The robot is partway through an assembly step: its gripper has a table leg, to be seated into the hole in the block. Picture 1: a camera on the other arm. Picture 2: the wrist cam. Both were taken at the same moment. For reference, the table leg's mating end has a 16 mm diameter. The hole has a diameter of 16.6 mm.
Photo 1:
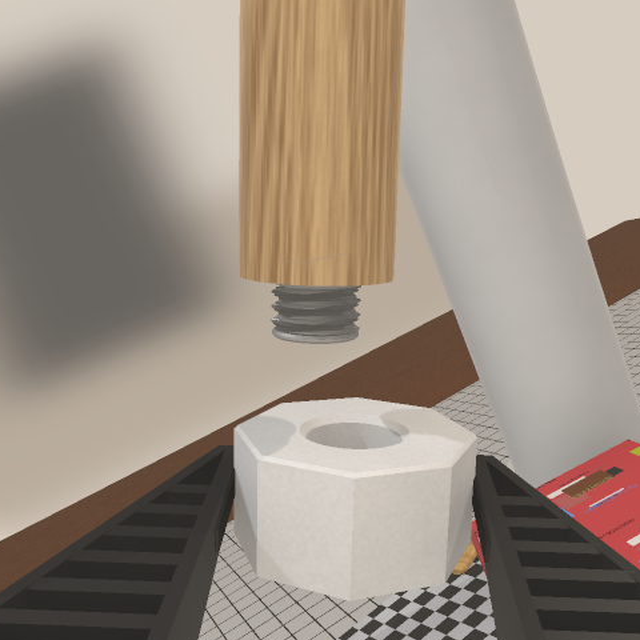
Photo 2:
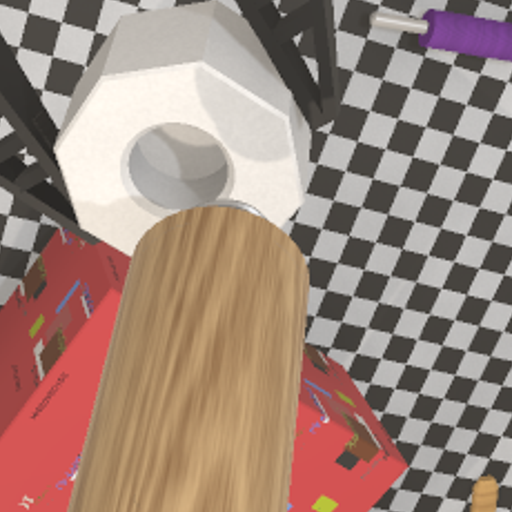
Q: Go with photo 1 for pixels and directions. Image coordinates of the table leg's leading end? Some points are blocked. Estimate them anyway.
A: (315, 335)
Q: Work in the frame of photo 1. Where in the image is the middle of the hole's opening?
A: (354, 430)
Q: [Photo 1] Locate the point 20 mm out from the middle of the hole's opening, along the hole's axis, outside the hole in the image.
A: (358, 315)
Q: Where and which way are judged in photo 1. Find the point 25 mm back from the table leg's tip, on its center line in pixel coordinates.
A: (318, 192)
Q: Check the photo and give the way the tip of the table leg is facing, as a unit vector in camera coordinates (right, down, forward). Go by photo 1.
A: [-0.03, 0.98, 0.19]
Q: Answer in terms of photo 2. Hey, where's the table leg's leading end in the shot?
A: (226, 238)
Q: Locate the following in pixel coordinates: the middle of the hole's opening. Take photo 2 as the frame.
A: (177, 173)
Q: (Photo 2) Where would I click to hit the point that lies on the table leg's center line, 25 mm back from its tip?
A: (207, 345)
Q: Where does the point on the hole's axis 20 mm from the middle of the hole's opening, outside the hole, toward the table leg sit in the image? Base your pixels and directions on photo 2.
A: (159, 248)
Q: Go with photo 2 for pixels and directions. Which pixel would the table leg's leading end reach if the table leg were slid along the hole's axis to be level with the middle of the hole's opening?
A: (236, 181)
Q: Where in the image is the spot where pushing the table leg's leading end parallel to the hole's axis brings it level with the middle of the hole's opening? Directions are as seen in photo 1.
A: (313, 418)
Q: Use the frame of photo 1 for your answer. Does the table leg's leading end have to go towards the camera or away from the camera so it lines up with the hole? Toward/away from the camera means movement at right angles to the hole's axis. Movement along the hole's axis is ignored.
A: Towards
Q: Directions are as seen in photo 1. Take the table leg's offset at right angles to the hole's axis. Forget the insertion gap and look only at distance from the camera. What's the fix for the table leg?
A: Move it toward the camera.
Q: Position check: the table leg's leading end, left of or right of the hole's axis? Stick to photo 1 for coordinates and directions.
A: Left
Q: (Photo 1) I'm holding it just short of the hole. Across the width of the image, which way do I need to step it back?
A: To the right.
